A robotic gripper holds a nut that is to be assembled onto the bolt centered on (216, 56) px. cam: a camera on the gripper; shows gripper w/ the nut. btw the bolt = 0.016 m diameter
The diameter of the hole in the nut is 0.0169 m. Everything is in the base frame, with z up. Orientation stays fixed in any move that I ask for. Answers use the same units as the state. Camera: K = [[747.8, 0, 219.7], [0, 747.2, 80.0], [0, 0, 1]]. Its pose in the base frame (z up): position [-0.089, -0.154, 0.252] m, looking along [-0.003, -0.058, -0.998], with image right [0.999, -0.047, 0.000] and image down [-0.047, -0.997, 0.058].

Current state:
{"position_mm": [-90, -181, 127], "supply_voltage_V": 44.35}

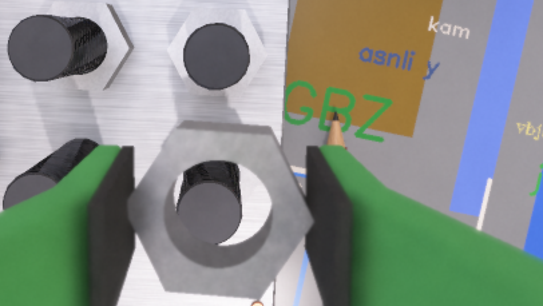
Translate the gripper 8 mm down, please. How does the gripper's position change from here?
[0, 0, -8]
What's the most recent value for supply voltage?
44.35 V
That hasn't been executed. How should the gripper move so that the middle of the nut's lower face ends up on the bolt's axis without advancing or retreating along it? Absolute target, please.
[-90, -158, 127]
